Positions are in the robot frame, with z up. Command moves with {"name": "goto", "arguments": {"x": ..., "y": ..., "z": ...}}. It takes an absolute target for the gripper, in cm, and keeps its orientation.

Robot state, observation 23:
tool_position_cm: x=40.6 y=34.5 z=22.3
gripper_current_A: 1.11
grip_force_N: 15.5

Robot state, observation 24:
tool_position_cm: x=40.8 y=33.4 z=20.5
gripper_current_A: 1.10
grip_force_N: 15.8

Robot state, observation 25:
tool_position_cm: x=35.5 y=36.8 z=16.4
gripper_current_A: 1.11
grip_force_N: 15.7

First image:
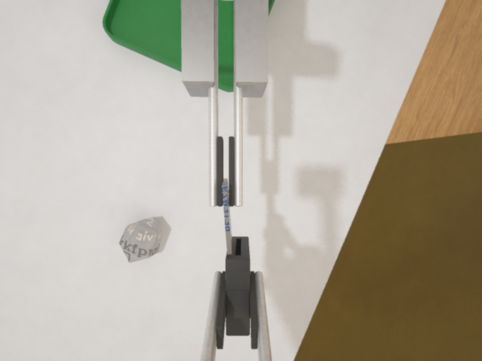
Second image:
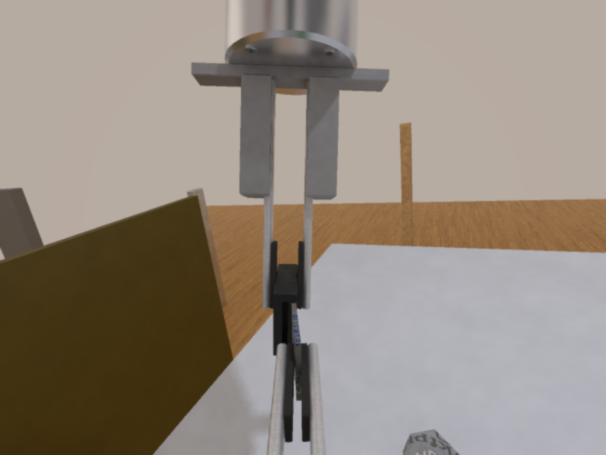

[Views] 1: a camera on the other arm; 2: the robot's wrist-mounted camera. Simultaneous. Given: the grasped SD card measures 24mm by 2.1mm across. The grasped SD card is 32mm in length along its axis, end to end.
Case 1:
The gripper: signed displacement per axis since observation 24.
x=-5.3 y=3.4 z=-4.1
